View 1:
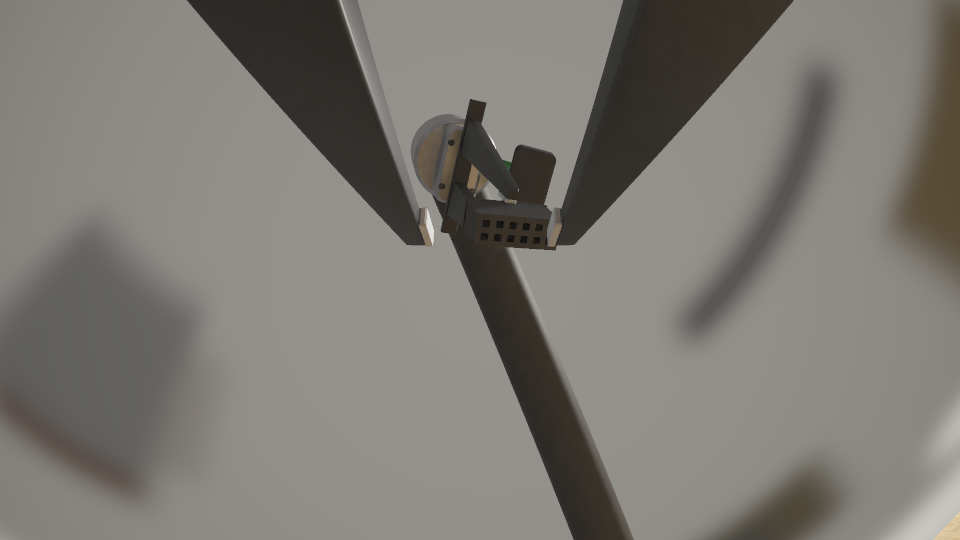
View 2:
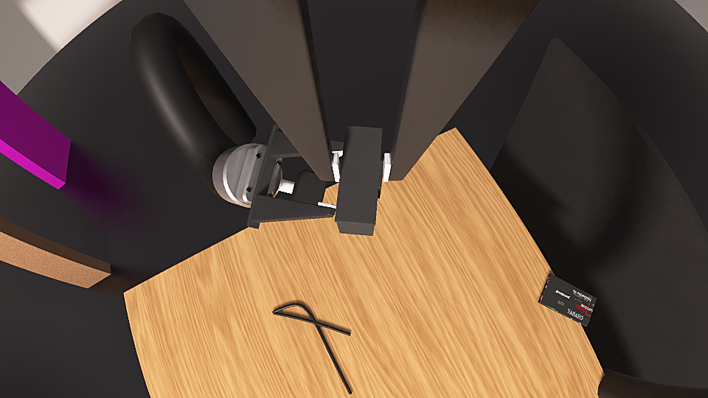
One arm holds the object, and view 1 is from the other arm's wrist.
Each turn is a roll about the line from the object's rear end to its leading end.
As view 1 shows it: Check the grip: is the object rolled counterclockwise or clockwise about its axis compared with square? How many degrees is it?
Counterclockwise, 5°
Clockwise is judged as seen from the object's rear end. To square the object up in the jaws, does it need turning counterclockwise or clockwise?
Counterclockwise
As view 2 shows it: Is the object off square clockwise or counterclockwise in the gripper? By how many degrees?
Clockwise, 5°
